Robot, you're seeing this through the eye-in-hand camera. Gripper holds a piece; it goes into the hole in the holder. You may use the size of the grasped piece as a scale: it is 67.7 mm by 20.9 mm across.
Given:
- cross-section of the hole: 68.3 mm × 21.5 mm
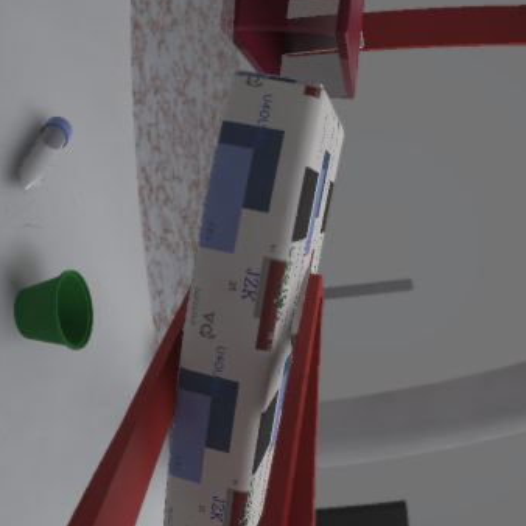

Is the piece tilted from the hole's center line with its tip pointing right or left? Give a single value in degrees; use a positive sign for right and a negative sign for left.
6
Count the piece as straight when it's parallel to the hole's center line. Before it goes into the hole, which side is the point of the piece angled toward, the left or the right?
It's angled toward the right.
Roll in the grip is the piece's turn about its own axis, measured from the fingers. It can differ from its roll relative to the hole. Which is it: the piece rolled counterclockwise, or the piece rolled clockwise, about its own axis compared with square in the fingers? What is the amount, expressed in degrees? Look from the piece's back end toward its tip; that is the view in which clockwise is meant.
0°
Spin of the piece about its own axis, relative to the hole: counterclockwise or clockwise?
Counterclockwise
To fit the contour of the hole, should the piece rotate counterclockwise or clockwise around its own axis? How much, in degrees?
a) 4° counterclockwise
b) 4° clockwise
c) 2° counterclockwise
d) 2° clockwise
d
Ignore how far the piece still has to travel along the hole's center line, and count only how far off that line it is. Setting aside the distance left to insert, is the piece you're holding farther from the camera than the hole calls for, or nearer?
Farther
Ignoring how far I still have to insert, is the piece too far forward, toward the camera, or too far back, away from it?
It's too far back.
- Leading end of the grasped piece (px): (299, 104)
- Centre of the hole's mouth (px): (301, 70)
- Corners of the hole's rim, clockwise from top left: (231, 29), (335, 34), (346, 97), (279, 92)
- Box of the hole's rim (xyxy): [231, 29, 346, 97]
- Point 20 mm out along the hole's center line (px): (293, 145)
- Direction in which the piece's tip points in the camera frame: [0.20, -0.98, -0.06]
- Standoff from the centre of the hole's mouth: 8.6 mm
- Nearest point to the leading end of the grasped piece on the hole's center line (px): (297, 102)
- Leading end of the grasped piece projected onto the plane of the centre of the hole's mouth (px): (302, 72)
